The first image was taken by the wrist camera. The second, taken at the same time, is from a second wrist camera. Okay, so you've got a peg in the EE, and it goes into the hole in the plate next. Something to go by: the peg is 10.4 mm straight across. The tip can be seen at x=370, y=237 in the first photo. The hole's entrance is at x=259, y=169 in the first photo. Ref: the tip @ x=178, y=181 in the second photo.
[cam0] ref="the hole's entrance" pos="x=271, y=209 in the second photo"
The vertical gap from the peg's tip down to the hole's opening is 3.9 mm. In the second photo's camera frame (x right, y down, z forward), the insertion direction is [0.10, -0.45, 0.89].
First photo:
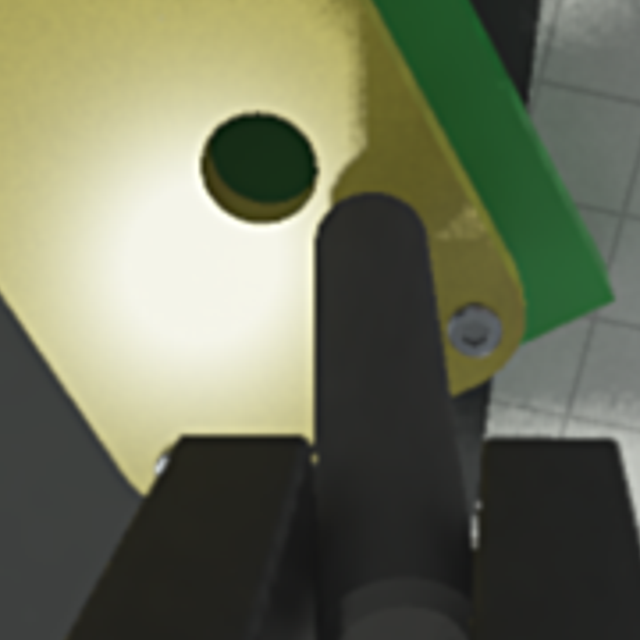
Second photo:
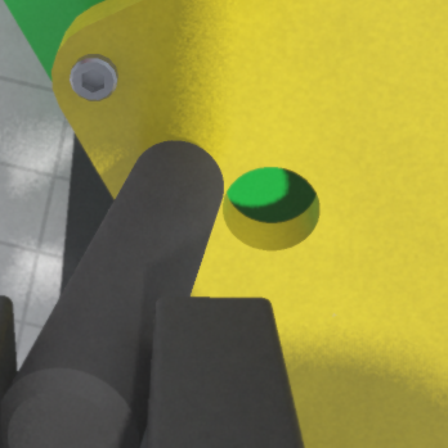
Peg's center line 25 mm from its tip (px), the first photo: x=381, y=390
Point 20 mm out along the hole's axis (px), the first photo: x=229, y=243
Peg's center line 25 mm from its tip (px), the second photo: x=137, y=274
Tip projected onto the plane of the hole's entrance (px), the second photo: x=181, y=164
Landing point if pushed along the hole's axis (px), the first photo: x=372, y=222

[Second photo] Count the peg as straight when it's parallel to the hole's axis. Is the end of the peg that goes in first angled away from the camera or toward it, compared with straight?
away

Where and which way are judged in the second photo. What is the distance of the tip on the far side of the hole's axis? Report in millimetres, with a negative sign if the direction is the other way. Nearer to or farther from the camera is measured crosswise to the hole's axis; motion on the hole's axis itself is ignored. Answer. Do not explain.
-5

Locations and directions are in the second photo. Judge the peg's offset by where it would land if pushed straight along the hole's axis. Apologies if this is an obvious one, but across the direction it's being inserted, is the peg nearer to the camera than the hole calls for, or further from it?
nearer

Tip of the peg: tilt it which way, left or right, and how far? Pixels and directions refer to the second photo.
5° to the left

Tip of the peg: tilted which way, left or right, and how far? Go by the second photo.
5° to the right

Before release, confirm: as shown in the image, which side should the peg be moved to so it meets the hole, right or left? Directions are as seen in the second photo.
Right

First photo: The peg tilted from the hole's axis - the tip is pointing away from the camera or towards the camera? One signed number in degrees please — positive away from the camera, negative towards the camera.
-7
